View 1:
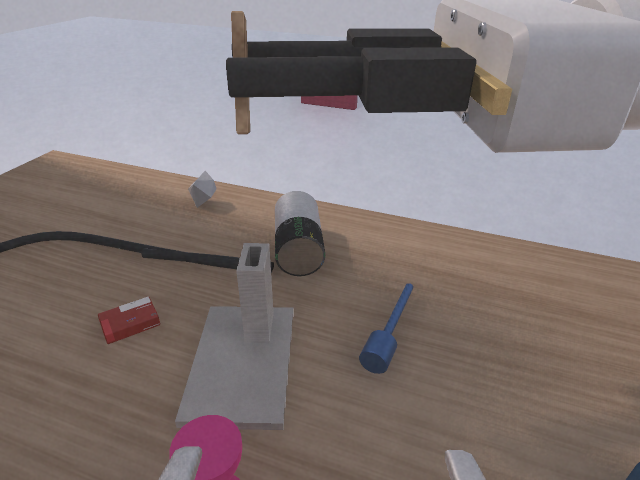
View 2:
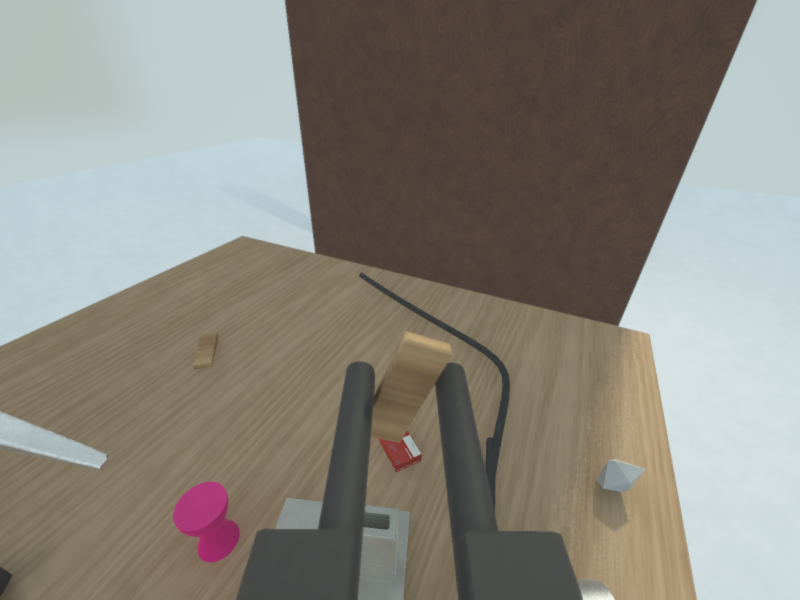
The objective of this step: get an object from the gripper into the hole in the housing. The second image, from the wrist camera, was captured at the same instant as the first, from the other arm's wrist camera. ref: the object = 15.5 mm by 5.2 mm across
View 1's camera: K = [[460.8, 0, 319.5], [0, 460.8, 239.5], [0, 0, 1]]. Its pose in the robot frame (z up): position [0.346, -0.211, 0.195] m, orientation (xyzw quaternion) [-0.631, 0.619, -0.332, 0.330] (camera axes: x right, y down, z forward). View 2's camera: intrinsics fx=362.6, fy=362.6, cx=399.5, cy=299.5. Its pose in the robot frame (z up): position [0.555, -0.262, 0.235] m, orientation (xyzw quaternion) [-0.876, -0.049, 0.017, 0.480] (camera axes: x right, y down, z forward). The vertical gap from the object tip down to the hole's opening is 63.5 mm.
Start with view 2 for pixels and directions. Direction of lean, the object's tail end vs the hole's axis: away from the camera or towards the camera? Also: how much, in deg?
3 deg towards
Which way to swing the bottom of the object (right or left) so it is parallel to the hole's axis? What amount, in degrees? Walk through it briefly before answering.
Bottom at [379, 433]
30 mm back along its center line: [408, 380]
If it were straight, that would be at [378, 375]
The difference has a component of 29.2 px right
At about 3.01 px/mm, that's 29.2 / 3.01 = 9.7 mm
Its tail end leans asin(9.7 / 30) = 19° that way, so its bottom points left
So: 19 deg right
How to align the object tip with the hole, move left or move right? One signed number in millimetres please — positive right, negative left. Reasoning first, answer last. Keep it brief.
Bottom at [379, 433], hole at [371, 520]
Gap along the axis ≈ 63.5 mm
Pushed straight in, it lands at [381, 520]
Its miss has a component of 9.8 px right
Scale that way ≈ 2.14 px/mm
Offset = 9.8 / 2.14 = 4.6 mm
So: -4.6
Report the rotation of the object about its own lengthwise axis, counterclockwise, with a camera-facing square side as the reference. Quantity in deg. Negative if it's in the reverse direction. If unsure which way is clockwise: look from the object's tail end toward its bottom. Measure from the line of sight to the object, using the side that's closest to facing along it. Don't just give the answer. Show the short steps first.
Across its bottom, its midline runs from [361, 429] to [397, 437]
Square to the camera, that would run from [363, 424] to [396, 443]
So it's rolled about 21° counterclockwise
So: 21
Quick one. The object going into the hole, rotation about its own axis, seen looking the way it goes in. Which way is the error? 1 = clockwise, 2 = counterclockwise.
2
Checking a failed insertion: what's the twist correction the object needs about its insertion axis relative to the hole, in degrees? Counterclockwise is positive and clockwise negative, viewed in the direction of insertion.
-6°
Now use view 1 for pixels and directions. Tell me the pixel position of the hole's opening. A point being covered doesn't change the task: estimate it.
[253, 256]
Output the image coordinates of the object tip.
[243, 133]
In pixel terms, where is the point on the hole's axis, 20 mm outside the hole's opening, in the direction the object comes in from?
[250, 222]
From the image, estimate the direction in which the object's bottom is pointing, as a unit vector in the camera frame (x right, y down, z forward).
[0.00, 0.97, 0.26]
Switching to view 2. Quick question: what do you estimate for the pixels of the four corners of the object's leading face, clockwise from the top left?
[362, 425], [397, 433], [397, 442], [361, 434]
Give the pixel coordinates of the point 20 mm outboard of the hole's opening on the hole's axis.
[370, 497]
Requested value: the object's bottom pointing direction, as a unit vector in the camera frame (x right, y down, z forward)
[-0.34, 0.78, 0.52]
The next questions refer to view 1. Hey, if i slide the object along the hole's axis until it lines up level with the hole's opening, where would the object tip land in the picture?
[253, 250]
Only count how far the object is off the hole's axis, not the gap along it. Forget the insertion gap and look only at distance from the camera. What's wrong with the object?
Too far from the camera.
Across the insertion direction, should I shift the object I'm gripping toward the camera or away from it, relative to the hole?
I should shift it toward the camera.
